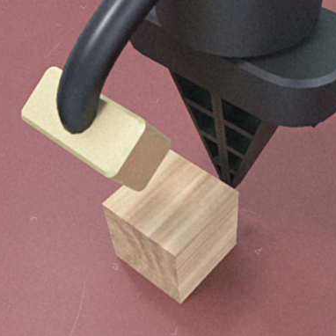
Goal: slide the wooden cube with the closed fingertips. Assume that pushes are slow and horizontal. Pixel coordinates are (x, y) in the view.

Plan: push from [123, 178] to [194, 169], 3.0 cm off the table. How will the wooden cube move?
It slides, and turns clockwise by about 30° (seen from above).
